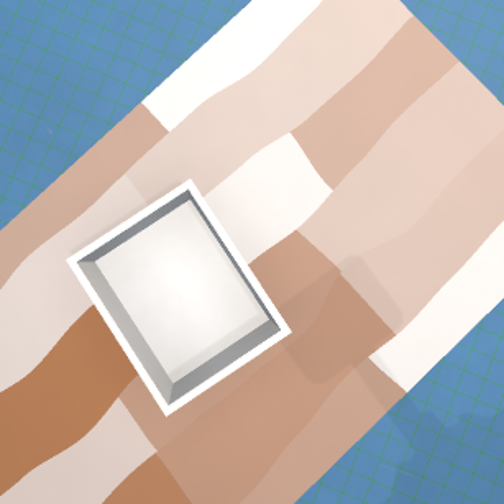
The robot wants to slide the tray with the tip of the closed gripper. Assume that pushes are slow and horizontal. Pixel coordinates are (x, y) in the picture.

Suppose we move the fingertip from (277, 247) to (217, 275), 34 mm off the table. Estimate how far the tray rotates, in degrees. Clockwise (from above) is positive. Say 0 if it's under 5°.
0
